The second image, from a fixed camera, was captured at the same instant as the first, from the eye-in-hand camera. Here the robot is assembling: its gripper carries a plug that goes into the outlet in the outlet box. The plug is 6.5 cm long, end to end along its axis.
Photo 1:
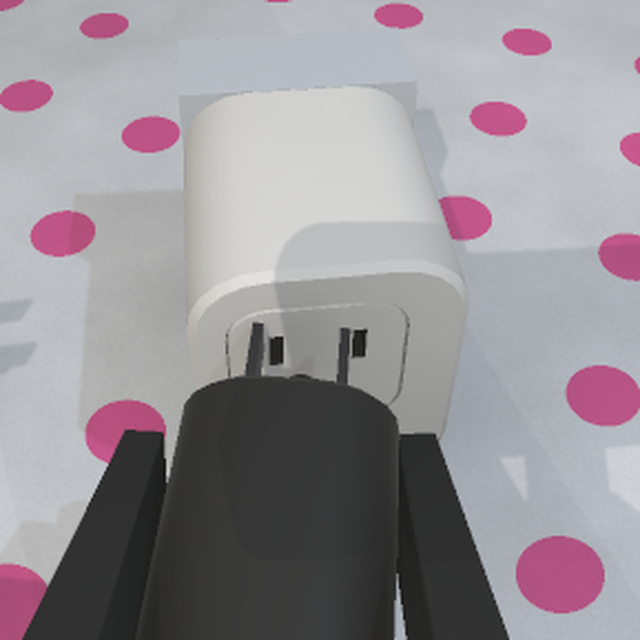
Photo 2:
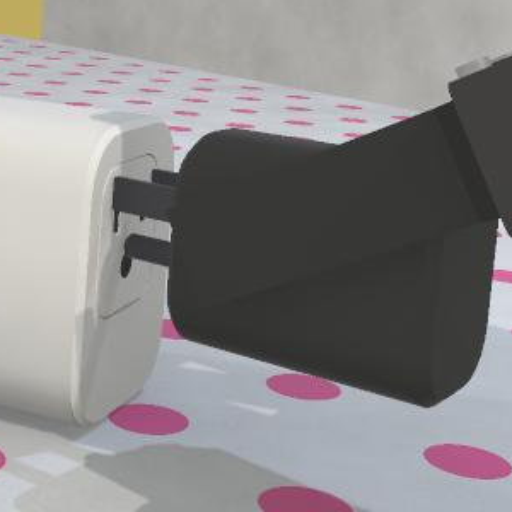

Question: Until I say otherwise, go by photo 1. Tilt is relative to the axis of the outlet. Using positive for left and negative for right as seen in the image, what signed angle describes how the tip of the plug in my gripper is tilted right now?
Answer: -10.9°
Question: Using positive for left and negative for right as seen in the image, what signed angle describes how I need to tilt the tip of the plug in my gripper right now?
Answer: 10.9°
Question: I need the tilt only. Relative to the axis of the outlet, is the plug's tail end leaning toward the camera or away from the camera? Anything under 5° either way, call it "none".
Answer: none
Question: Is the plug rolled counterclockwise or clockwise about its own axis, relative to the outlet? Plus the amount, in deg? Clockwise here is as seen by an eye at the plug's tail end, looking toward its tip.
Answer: 0.0°
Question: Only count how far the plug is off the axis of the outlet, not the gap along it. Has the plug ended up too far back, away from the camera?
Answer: No
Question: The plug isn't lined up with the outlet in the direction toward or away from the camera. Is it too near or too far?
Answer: Too near
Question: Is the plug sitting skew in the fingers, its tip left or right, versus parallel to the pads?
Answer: right
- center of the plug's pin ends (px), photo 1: (301,358)
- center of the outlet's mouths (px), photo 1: (317,367)
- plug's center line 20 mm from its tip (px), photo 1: (290,468)
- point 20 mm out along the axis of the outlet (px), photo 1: (334,474)
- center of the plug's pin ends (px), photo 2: (131,214)
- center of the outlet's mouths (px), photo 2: (128,234)
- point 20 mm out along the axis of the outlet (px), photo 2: (226,252)
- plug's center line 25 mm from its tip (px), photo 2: (246,240)
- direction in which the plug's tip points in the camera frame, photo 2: [-0.78, -0.13, 0.61]
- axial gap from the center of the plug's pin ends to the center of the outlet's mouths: 1 mm
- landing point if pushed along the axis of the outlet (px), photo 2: (124,213)
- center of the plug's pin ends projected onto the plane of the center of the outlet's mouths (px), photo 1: (300,351)
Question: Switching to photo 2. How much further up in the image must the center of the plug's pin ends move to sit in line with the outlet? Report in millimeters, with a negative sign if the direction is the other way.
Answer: -4
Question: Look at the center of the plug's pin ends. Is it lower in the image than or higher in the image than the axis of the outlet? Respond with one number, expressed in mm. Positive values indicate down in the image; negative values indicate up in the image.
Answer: -4
